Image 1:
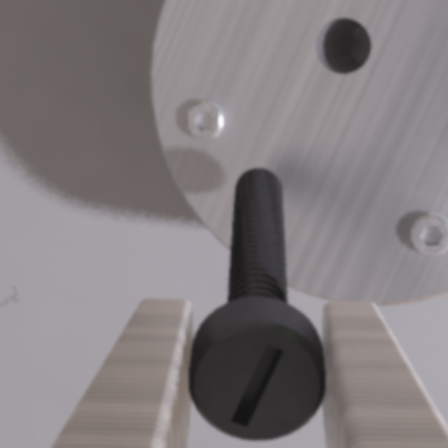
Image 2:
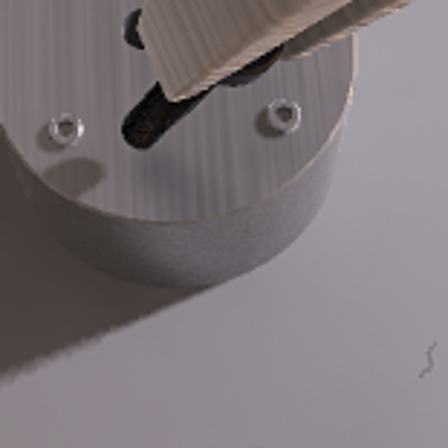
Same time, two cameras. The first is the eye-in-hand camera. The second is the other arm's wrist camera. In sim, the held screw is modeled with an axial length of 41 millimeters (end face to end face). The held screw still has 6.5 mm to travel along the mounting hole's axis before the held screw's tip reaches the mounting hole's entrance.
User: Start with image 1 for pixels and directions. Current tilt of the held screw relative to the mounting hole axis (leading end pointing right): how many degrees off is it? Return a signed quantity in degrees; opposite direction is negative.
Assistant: -15

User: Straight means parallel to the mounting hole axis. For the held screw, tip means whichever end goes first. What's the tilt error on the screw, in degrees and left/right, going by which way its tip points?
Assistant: 15° left

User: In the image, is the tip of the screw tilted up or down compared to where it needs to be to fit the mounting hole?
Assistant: up

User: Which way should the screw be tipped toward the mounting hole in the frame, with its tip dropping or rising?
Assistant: dropping

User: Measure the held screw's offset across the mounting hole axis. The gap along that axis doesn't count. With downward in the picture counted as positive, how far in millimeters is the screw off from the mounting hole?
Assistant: +17.6 mm

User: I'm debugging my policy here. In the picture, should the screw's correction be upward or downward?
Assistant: Upward
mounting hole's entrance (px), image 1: [343, 45]
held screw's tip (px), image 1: [258, 188]
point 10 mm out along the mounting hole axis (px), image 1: [327, 46]
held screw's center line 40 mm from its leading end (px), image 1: [256, 382]
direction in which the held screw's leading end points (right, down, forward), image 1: [0.03, -0.26, 0.96]
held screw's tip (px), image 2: [140, 131]
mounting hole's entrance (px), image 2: [144, 28]
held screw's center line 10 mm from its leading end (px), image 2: [161, 109]
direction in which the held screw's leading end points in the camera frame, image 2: [-0.30, 0.33, 0.90]
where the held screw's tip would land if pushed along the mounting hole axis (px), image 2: [142, 148]
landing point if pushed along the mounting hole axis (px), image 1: [272, 180]

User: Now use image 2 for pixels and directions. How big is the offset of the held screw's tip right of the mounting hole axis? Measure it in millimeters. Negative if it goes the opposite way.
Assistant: -2.6

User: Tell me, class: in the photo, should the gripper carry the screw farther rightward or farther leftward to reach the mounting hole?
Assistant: It should carry it farther rightward.

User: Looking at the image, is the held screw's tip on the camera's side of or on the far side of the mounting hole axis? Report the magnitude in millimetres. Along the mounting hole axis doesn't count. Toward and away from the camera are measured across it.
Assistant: camera's side, 19.8 mm

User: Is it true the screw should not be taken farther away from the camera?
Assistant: No
